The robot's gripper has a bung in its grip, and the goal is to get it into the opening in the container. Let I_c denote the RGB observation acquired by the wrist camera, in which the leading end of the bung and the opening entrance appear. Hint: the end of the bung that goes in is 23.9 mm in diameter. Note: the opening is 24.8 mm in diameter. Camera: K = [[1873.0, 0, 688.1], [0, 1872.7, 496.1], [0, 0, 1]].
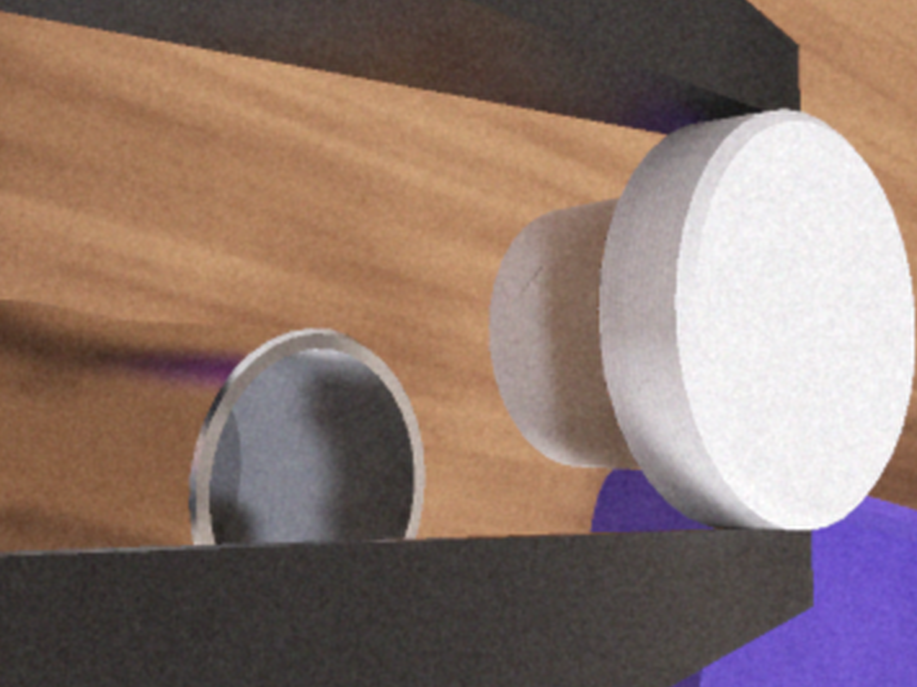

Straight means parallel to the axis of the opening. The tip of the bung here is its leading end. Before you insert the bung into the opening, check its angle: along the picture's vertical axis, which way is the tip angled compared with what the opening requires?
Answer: Down
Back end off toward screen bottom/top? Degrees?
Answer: Toward screen top, 5.0°
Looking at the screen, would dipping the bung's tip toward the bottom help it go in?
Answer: No
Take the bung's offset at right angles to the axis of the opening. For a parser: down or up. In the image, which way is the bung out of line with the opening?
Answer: up
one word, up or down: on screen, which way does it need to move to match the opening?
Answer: down
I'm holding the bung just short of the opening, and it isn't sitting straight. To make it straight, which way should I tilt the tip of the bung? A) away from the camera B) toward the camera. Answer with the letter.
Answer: B
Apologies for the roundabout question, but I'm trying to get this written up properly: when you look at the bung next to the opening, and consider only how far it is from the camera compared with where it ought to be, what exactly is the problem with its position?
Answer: It's too far from the camera
